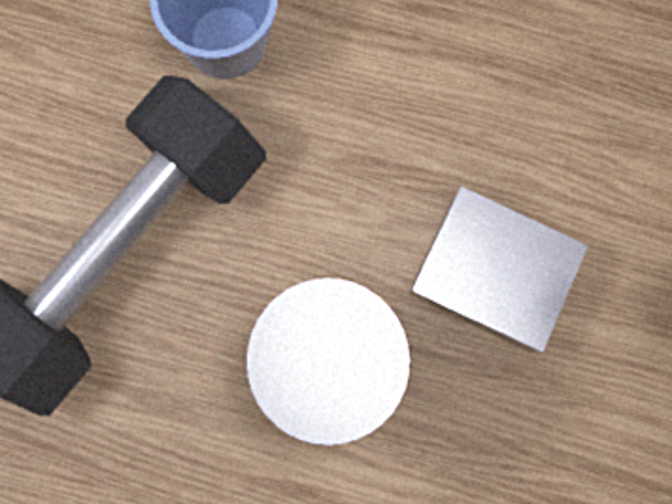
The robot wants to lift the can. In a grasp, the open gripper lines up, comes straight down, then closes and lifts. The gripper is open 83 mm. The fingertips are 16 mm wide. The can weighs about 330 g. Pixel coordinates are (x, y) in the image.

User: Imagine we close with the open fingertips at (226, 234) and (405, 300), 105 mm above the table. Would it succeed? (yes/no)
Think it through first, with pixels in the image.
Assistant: Way in: clear.
The fingers overlap it by 17 mm from their tips.
They only catch its edge, so the first finger pushes it aside.
Answer: no
